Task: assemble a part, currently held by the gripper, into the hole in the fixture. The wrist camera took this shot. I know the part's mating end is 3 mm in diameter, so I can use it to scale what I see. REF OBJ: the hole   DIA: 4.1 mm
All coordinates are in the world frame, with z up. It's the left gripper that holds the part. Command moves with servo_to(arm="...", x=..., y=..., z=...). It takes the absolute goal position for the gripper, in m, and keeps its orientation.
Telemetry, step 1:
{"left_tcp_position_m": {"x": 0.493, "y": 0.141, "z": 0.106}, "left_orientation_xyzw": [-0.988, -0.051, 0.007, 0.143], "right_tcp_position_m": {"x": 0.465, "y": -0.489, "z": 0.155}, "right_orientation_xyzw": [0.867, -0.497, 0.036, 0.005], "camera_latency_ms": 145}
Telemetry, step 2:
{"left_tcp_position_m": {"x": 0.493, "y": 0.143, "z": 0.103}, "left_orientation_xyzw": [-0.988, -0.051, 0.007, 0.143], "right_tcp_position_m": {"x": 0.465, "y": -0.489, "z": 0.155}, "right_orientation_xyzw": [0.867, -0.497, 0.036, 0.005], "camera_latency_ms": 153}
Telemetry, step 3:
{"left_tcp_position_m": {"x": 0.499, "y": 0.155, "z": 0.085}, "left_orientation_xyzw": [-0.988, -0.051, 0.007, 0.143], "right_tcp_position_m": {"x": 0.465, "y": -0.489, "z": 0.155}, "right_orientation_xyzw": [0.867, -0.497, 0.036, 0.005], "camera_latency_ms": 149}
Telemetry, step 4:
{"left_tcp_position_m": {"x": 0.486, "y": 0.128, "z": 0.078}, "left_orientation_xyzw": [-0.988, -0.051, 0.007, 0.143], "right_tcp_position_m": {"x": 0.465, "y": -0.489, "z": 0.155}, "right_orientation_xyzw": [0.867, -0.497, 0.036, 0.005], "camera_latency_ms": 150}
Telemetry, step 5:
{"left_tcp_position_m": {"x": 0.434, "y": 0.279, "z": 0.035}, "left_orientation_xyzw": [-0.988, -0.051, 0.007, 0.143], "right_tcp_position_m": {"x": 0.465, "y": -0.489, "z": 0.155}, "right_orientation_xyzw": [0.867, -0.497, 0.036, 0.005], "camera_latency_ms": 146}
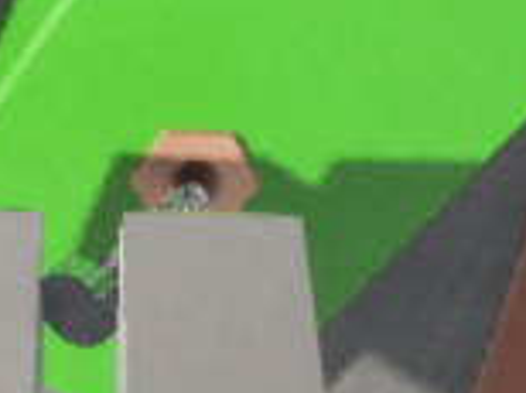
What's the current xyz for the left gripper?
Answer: {"x": 0.434, "y": 0.279, "z": 0.035}
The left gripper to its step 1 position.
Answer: servo_to(arm="left", x=0.493, y=0.141, z=0.106)
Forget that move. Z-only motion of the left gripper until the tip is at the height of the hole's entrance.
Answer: servo_to(arm="left", x=0.434, y=0.279, z=0.034)
